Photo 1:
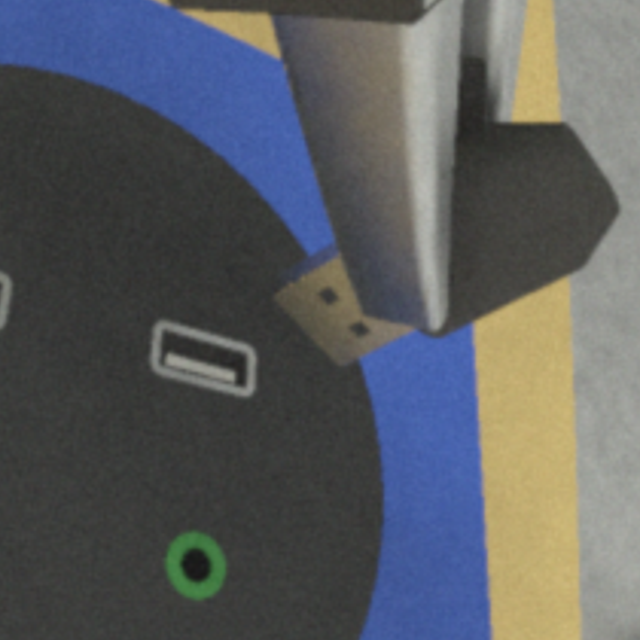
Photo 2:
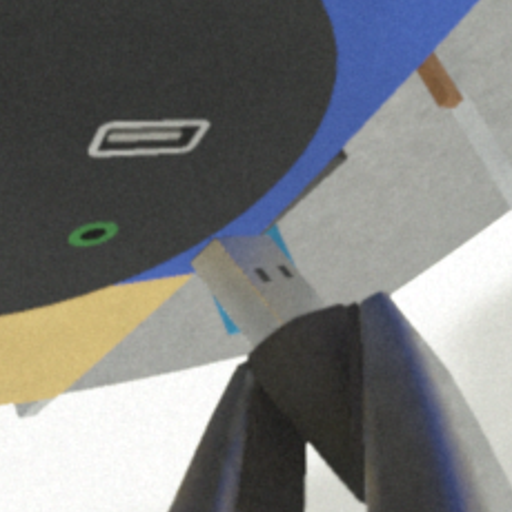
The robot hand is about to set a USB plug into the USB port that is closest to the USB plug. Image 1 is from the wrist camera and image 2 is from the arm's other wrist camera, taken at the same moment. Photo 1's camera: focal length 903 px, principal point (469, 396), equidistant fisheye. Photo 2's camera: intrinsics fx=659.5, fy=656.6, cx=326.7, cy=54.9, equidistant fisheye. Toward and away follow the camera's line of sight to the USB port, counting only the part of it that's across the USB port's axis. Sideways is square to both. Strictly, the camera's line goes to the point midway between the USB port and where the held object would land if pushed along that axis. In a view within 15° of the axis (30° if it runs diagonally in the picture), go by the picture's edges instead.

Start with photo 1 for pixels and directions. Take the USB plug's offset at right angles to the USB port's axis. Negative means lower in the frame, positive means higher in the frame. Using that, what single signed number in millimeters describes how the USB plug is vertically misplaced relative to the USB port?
-2.9 mm
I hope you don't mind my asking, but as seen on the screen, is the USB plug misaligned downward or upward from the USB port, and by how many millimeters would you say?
Downward, 2.9 mm
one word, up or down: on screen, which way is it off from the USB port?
down
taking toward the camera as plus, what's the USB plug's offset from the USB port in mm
-3.9 mm
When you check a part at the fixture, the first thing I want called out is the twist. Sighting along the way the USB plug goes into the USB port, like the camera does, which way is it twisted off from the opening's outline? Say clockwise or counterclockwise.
clockwise
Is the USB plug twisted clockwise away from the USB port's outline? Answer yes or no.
Yes
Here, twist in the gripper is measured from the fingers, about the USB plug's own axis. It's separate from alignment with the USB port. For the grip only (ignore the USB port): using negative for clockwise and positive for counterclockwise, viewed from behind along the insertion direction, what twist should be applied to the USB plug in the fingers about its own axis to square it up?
-5.3°
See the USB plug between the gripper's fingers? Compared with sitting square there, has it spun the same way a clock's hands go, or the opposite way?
It has spun the opposite way to a clock's hands, by 5.3°.
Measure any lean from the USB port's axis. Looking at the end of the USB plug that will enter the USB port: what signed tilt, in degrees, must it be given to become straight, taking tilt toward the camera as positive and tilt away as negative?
-14.2°
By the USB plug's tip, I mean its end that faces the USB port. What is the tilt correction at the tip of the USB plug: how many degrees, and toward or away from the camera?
14.2° away from the camera
